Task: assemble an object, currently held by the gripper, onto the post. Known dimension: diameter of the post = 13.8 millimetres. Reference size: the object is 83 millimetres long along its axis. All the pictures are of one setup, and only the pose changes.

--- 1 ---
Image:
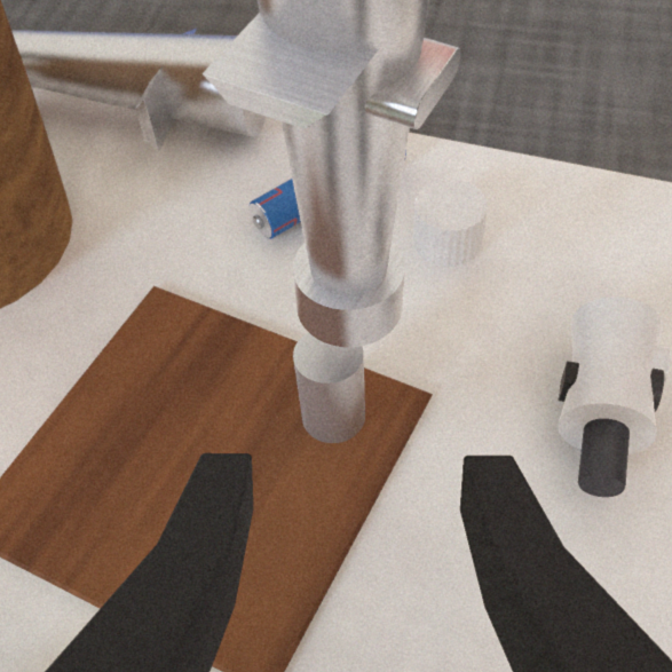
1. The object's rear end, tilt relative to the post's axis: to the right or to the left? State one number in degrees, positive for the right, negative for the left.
1
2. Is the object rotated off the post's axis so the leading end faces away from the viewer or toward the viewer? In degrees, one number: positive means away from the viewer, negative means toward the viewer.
0
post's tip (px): (328, 354)

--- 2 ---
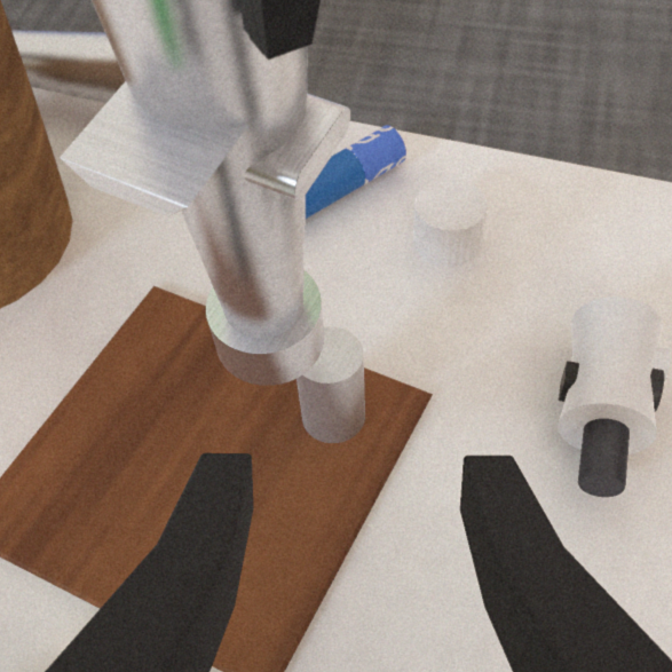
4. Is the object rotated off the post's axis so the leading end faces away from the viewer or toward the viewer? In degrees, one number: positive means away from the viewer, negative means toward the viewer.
5
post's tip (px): (328, 354)

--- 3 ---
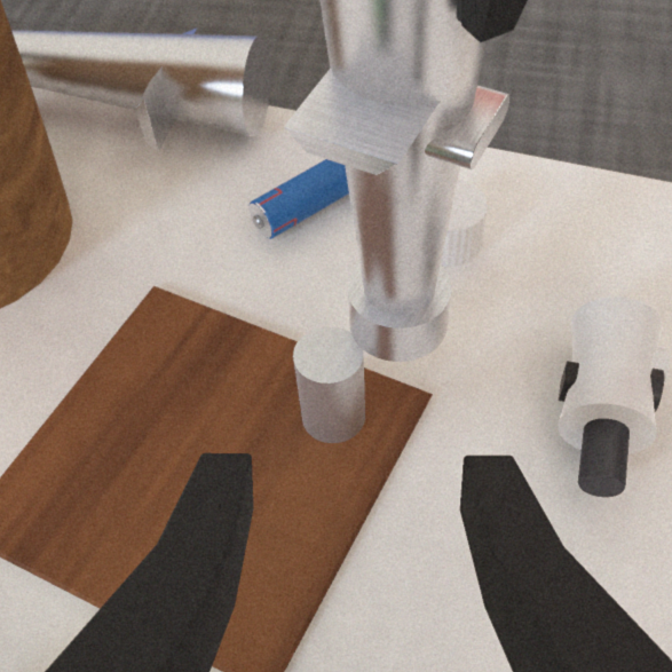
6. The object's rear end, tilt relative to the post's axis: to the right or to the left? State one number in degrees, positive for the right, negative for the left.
0
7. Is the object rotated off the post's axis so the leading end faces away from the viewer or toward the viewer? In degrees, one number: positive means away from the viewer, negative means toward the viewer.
0
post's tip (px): (328, 354)

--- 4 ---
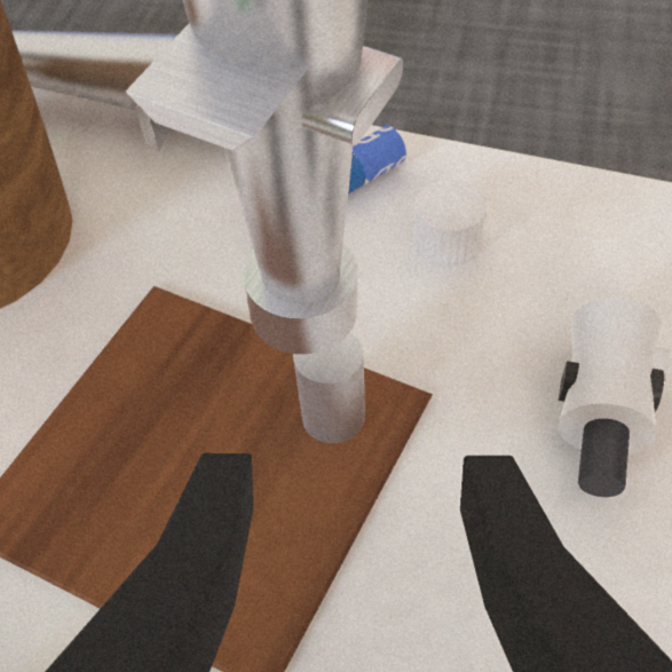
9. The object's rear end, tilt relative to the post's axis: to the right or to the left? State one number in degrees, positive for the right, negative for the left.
1
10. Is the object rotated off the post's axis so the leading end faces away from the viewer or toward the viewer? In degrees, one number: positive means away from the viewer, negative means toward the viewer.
2
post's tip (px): (328, 354)

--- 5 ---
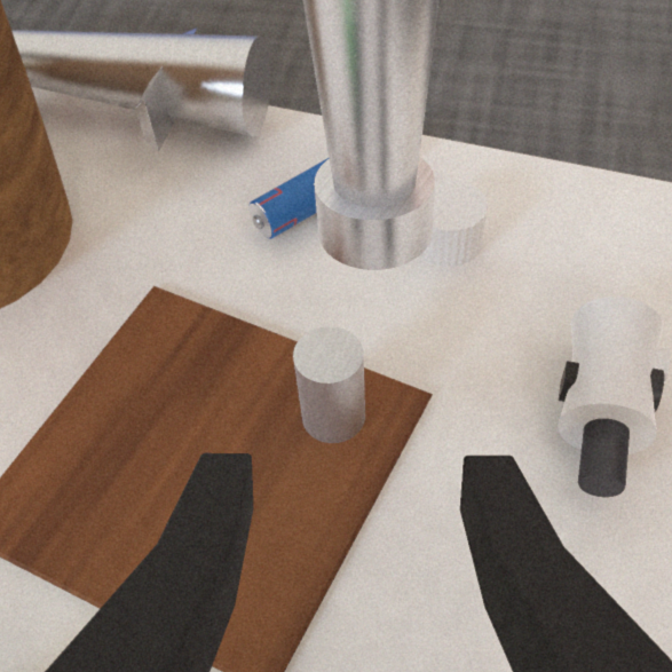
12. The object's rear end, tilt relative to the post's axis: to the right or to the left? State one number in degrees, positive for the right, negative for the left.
0
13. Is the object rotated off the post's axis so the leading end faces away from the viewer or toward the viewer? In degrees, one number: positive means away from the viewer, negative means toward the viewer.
-5
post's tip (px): (328, 354)

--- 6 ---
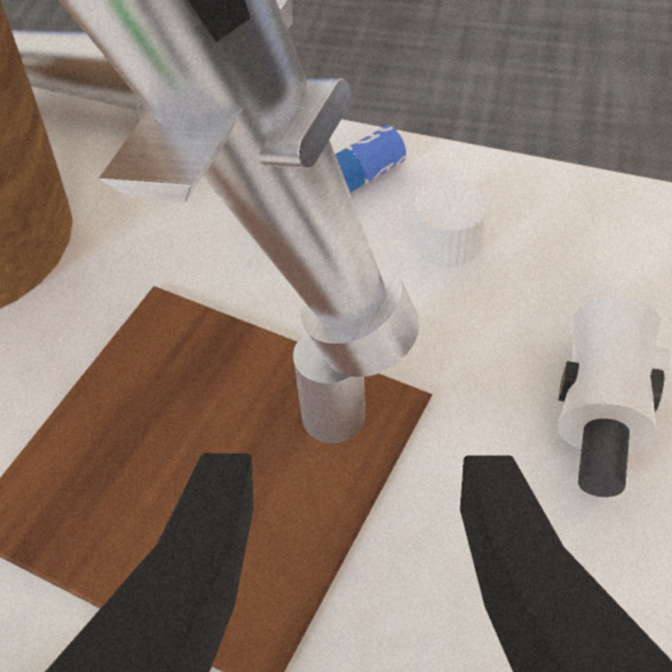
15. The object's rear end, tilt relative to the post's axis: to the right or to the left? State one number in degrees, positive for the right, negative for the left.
-19
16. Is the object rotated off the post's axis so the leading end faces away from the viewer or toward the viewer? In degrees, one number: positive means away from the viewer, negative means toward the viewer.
-2
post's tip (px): (328, 354)

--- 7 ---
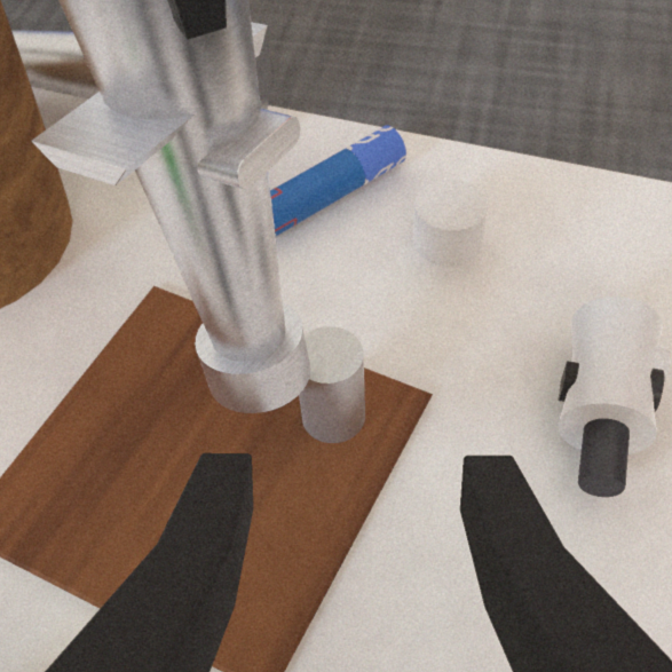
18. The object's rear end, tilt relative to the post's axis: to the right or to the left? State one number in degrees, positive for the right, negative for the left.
-3
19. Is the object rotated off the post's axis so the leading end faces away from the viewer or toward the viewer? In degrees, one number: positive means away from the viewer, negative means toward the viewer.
-9
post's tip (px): (328, 354)

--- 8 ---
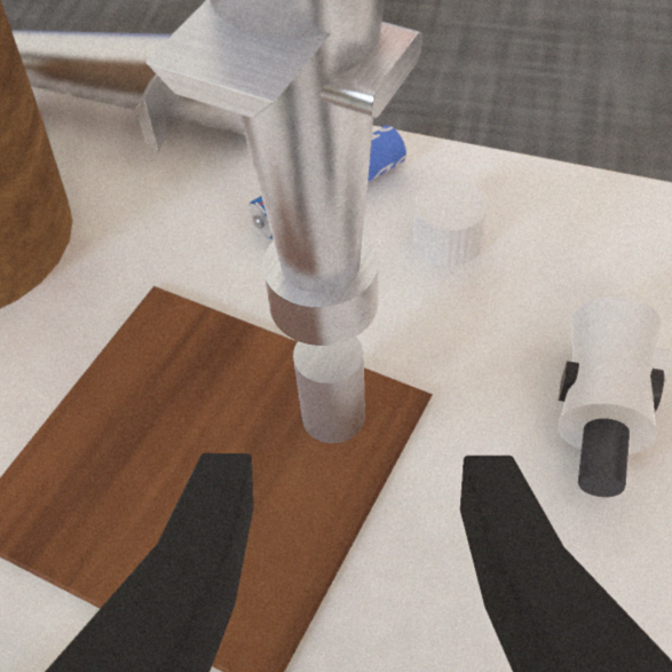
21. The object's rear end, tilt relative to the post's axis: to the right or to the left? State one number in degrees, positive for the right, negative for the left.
0
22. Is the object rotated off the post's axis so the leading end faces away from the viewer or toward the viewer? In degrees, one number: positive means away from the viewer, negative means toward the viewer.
0
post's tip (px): (328, 354)
